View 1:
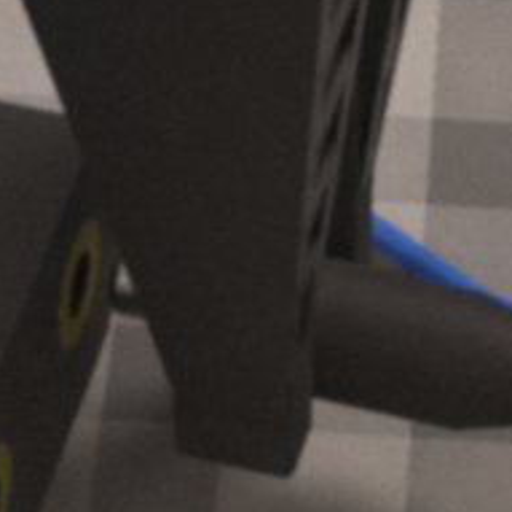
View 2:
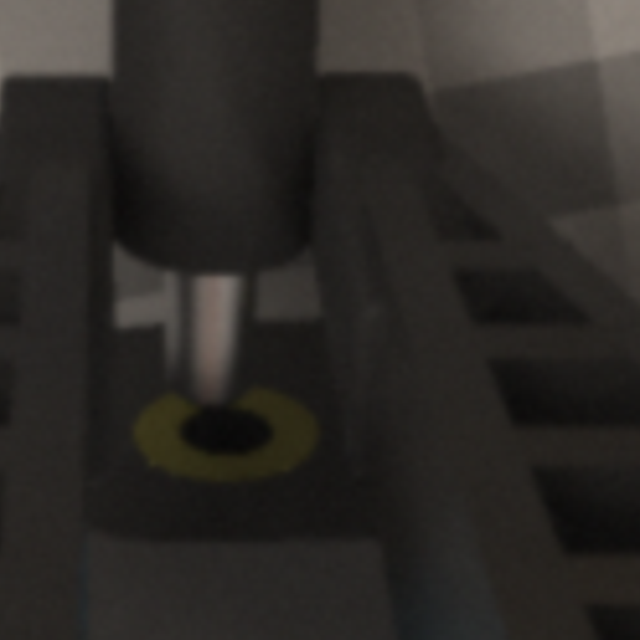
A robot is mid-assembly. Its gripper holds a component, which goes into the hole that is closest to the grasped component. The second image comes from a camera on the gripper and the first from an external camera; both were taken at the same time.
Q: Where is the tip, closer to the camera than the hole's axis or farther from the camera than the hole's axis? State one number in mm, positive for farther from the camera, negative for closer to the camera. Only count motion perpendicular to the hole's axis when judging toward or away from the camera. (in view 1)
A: 0.5

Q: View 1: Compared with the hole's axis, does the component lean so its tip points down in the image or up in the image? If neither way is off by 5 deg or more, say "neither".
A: neither
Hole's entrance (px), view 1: (78, 284)
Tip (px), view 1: (115, 281)
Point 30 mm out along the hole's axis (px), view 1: (424, 356)
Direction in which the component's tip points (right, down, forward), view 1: [-0.96, -0.22, 0.14]
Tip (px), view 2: (209, 392)
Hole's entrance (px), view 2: (226, 431)
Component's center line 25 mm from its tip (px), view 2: (215, 10)
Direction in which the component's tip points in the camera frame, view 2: [0.00, 0.93, 0.37]
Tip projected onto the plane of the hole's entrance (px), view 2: (209, 433)
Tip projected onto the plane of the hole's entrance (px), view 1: (82, 274)
